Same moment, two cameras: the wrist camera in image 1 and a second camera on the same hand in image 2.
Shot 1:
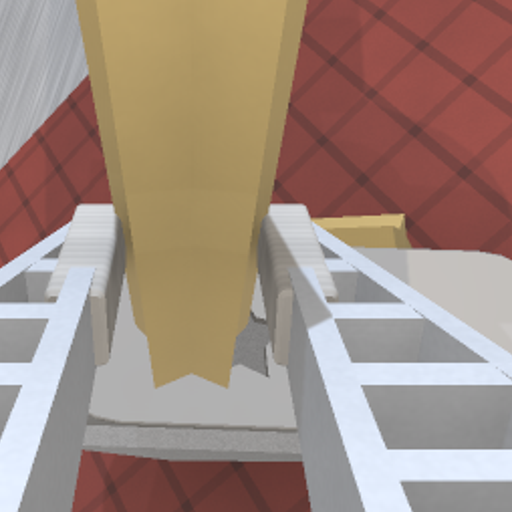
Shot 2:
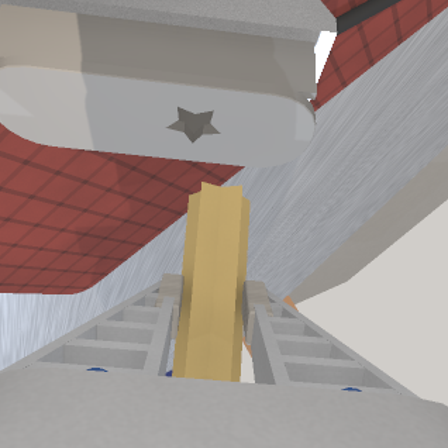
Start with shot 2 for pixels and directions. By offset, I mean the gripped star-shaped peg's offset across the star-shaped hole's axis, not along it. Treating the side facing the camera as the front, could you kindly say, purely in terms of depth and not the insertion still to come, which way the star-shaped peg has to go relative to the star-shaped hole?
Toward the back

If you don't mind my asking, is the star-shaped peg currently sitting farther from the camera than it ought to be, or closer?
closer

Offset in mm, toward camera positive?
8.0 mm

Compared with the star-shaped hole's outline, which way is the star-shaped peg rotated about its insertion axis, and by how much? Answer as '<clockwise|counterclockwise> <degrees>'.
counterclockwise 2

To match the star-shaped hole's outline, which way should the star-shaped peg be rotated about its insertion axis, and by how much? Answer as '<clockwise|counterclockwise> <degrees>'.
clockwise 2

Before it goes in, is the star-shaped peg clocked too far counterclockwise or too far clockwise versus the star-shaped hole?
counterclockwise

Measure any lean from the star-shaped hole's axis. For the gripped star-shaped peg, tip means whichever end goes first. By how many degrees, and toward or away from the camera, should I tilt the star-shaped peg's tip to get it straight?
9 degrees, away from the camera.

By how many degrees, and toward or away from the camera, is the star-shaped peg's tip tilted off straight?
9 degrees, toward the camera.

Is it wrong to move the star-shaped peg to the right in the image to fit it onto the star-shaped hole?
Yes

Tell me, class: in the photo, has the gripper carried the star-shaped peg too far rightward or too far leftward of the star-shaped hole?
It has carried it too far rightward.

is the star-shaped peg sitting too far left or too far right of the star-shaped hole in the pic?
too far right
